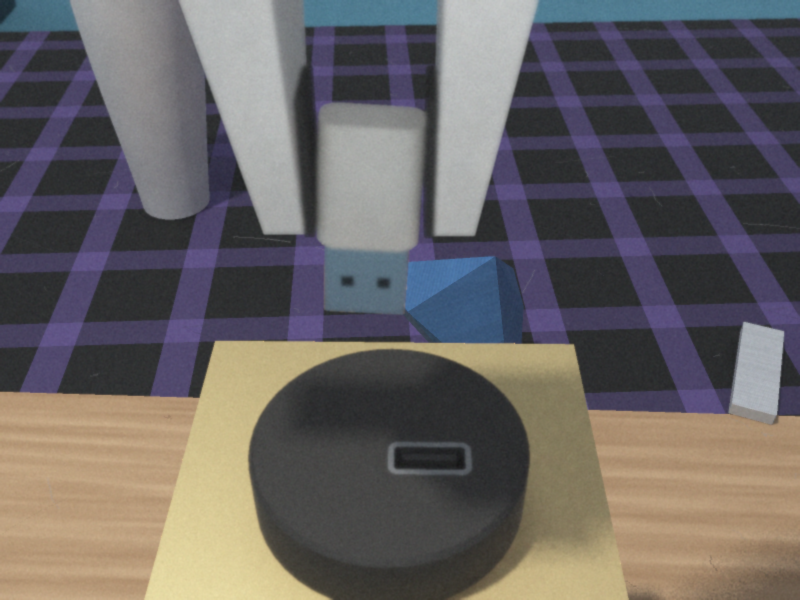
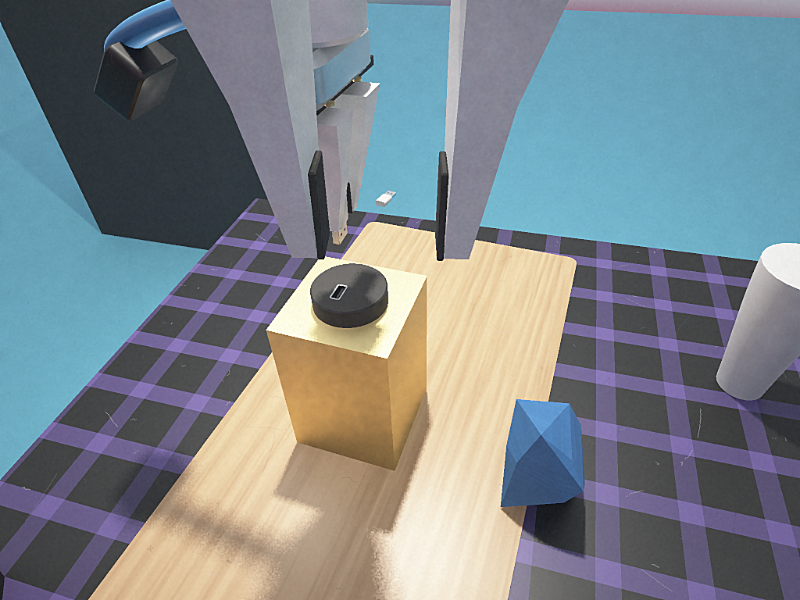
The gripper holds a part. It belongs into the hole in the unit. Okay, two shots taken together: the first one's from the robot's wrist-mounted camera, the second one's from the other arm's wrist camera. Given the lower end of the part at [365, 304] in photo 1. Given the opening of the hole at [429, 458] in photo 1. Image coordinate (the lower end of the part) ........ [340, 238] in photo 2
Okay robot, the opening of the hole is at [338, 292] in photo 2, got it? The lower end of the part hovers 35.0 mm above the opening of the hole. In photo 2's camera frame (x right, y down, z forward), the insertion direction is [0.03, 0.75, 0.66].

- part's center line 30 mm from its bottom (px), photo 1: [372, 119]
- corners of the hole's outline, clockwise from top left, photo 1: [394, 446], [464, 447], [466, 470], [393, 469]
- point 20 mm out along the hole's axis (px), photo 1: [432, 378]
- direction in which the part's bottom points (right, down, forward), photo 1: [-0.06, 0.81, 0.58]
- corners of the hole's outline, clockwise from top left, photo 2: [338, 285], [346, 286], [338, 298], [330, 297]
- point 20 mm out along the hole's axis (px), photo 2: [335, 267]
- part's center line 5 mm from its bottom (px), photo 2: [339, 232]
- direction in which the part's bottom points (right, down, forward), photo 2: [-0.02, 0.70, 0.72]
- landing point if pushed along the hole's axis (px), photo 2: [345, 282]
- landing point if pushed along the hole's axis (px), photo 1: [370, 455]

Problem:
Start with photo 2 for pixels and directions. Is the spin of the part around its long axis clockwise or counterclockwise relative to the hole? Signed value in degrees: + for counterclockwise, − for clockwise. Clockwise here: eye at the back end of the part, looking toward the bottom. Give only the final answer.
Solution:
0

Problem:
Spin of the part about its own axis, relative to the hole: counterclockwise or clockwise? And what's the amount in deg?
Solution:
0°

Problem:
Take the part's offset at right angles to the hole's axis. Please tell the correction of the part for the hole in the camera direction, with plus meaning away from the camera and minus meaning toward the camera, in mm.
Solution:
-9.1 mm

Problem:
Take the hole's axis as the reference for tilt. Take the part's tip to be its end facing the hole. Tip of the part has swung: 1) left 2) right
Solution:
1
